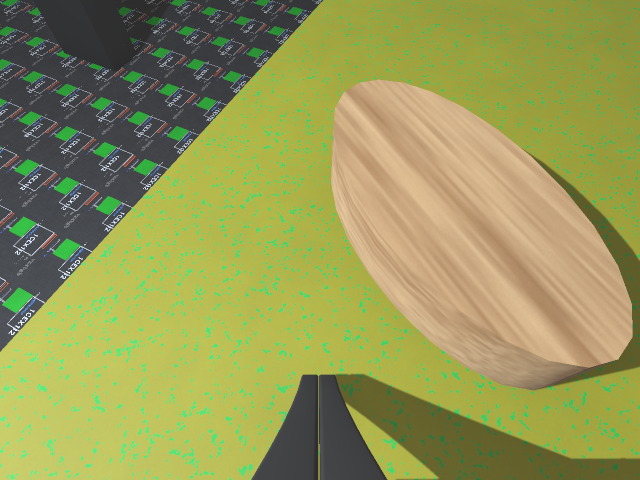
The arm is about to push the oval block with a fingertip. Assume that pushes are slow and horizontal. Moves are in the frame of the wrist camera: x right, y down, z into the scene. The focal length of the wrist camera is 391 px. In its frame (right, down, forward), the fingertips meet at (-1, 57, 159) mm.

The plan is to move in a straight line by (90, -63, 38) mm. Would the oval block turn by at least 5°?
Yes.
